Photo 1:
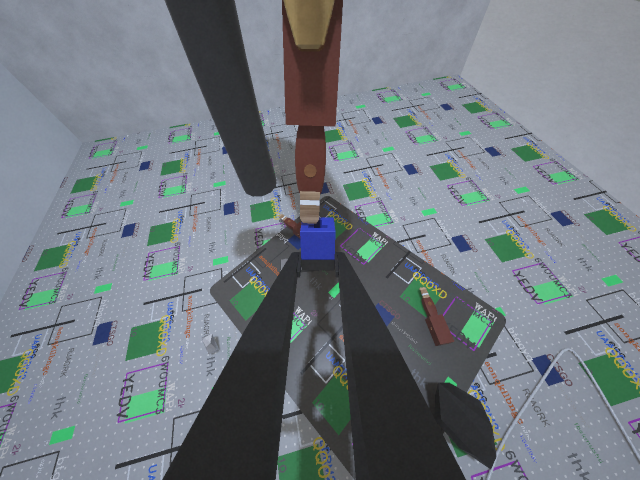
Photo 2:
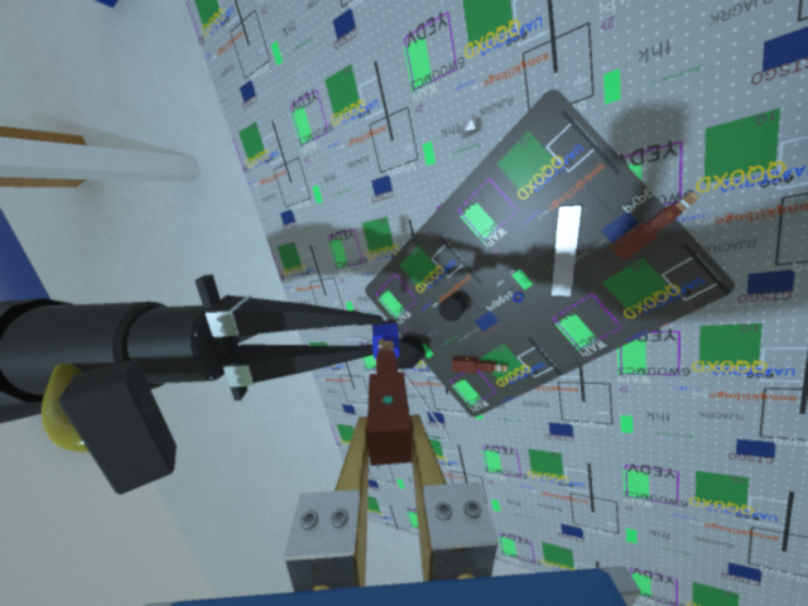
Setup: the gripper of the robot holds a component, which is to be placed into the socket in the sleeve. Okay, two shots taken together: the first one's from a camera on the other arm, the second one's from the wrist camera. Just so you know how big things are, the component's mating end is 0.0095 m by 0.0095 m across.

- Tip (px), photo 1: [309, 220]
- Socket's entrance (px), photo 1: [317, 223]
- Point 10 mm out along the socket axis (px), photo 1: [317, 205]
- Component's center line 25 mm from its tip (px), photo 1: [310, 172]
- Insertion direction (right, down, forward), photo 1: [0.00, 0.88, 0.48]
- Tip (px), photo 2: [385, 342]
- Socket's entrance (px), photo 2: [386, 346]
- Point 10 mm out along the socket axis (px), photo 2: [386, 354]
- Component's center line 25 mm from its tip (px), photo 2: [386, 365]
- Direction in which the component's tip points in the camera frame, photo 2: [-0.07, -0.43, 0.90]
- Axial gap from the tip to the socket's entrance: 0.18 cm
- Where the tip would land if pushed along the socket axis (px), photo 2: [385, 341]
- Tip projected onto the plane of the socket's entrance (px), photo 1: [309, 223]

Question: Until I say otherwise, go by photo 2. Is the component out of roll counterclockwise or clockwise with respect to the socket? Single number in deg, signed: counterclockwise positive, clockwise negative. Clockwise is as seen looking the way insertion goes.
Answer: 0

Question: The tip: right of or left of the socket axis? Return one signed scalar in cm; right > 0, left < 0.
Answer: -0.03

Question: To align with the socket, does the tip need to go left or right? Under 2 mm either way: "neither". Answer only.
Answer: neither

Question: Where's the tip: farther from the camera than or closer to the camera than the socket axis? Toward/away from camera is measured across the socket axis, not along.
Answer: Closer

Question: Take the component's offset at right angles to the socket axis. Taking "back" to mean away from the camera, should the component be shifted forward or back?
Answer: back

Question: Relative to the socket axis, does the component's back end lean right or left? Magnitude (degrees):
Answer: 1° right

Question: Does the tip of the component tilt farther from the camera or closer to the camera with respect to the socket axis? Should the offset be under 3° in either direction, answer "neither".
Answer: neither

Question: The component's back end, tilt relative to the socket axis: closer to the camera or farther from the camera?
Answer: Farther

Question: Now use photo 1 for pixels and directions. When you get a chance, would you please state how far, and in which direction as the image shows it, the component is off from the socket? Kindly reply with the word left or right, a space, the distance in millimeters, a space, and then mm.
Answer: left 4.2 mm

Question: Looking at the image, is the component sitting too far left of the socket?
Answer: Yes

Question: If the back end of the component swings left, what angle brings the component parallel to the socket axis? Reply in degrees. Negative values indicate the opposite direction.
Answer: 2

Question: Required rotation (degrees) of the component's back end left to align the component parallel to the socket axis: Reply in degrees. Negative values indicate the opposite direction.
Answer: 2
